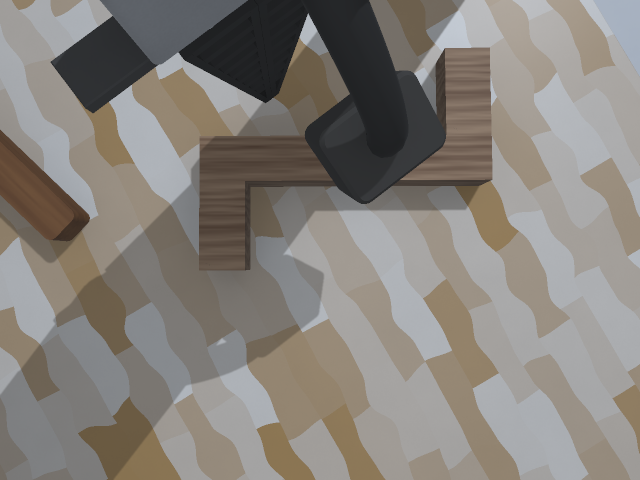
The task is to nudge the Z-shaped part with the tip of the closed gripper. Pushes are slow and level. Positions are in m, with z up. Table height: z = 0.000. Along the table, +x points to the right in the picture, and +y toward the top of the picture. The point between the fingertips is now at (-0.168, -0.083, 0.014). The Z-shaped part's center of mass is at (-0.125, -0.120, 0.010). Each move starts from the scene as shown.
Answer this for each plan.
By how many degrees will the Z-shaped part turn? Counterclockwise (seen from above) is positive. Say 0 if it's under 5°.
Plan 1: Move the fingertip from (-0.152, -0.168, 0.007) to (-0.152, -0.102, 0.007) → -21
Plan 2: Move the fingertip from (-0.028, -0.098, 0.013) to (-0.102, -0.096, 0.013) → 11
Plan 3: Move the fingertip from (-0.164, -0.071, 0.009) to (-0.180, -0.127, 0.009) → 13
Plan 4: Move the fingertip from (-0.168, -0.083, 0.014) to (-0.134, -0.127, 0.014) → 16
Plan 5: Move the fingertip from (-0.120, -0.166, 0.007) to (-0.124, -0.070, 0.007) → 31
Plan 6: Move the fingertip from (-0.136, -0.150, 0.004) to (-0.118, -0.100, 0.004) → 0
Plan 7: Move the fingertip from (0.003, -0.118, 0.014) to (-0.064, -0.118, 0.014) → 0
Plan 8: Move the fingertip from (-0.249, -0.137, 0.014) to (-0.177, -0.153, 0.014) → 9
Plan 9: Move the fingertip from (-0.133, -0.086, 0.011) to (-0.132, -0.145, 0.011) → 22
